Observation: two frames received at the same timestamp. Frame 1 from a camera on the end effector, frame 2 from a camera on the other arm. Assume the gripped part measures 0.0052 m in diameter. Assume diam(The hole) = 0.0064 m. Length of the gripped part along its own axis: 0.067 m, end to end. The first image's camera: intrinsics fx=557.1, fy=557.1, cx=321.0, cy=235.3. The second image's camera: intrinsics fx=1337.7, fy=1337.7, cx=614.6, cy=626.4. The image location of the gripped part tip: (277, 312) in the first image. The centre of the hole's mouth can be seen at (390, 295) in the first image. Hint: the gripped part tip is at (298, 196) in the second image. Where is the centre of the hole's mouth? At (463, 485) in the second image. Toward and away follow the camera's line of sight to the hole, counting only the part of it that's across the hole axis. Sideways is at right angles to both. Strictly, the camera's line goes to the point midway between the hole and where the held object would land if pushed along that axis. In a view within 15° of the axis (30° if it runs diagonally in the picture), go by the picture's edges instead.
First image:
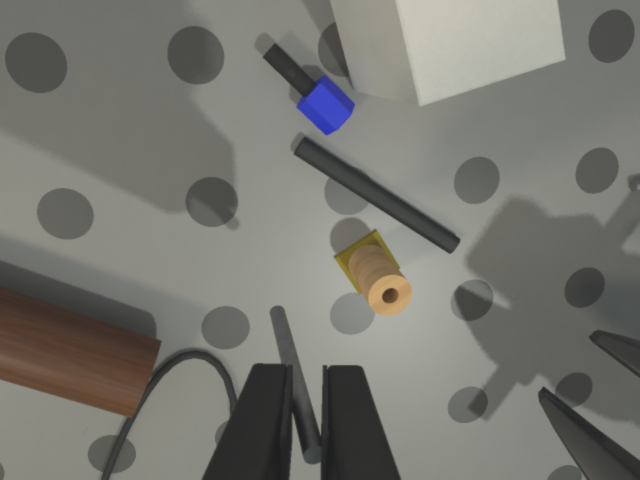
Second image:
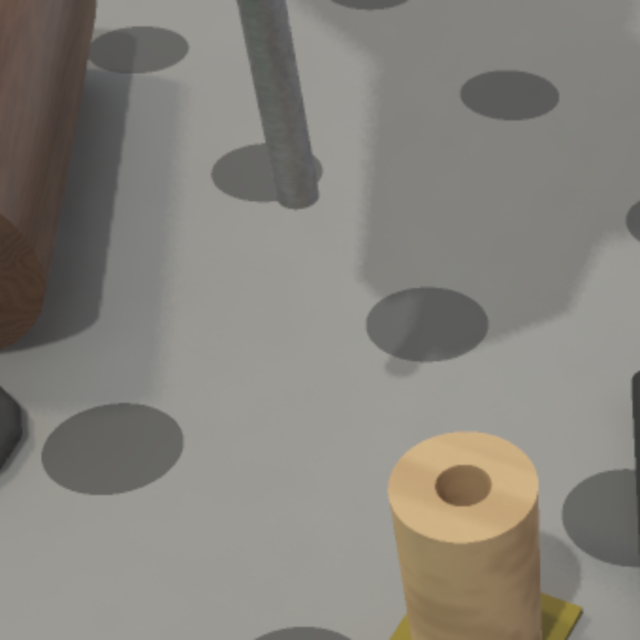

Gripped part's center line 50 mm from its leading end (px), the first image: (301, 407)
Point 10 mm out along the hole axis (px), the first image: (399, 308)
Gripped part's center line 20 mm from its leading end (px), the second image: (269, 42)
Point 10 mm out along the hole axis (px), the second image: (457, 422)
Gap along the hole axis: 11 mm
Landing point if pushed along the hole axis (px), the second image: (311, 267)
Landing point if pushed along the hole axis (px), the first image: (273, 297)
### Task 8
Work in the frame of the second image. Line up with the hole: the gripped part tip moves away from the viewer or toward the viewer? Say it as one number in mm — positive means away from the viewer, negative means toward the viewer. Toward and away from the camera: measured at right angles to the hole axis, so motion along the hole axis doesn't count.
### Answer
-41
